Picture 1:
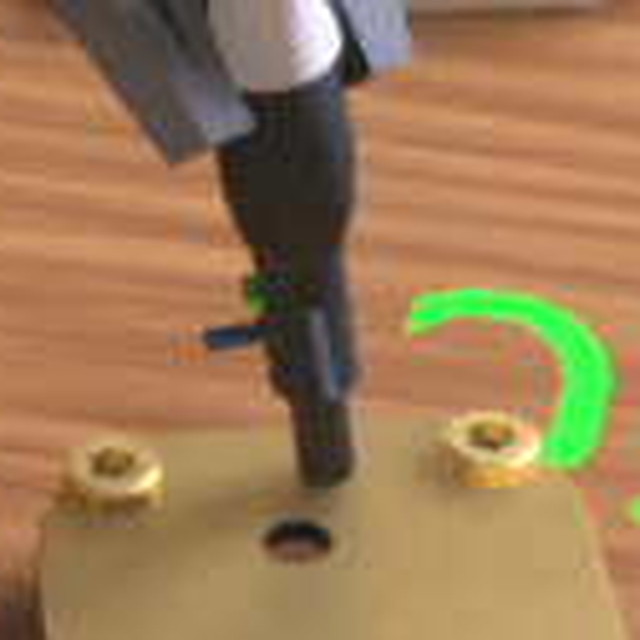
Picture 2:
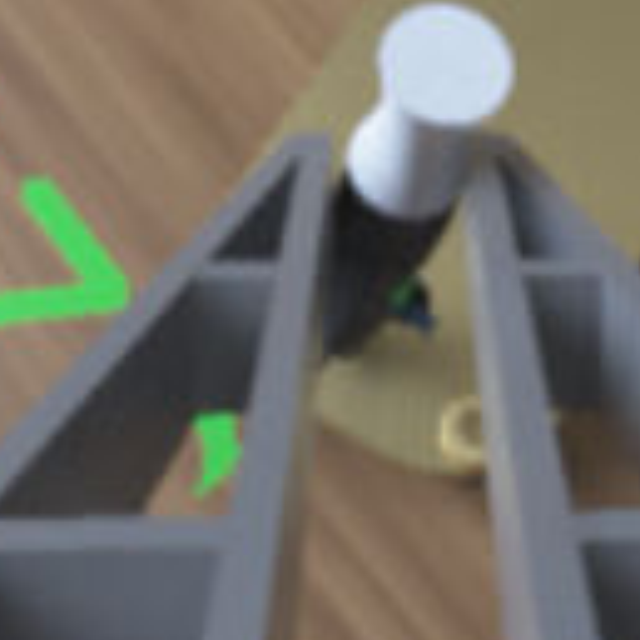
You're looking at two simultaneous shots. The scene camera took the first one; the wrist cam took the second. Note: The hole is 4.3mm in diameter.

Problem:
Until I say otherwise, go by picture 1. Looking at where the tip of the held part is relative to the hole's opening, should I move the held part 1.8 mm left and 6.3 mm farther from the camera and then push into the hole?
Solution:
Not yet. That move goes the wrong way. Swing the held part's back end 6.2 degrees right and 6.7 degrees farther from the camera, pivoting on its lower end. Move the held part 1.8 mm left and 6.3 mm closer to the camera. Then push it straight in.
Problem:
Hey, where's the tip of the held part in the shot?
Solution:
(327, 469)
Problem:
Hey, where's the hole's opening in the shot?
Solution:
(296, 541)
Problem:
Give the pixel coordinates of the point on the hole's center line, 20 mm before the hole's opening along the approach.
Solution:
(300, 285)
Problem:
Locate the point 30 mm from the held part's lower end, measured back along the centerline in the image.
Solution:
(279, 114)
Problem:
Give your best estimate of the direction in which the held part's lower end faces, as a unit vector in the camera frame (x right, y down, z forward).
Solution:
[0.13, 0.71, 0.69]
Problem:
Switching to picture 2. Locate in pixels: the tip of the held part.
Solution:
(343, 338)
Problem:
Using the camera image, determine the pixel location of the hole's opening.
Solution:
(406, 299)
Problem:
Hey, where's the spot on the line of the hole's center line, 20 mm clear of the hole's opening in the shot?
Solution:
(407, 210)
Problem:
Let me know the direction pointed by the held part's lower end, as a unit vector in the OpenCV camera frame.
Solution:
[-0.18, 0.55, 0.81]
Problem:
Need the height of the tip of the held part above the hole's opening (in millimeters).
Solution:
0.9 mm
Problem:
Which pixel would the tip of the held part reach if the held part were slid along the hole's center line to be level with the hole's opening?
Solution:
(344, 342)
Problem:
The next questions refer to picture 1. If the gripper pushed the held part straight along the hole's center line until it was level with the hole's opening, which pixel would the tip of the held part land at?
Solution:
(326, 480)
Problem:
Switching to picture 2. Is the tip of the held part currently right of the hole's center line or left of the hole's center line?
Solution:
Left
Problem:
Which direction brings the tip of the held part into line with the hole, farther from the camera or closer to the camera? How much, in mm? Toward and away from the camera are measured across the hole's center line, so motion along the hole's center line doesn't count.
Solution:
Farther, 3.5 mm
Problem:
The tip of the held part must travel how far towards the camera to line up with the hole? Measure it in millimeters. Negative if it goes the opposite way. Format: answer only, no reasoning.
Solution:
-3.5
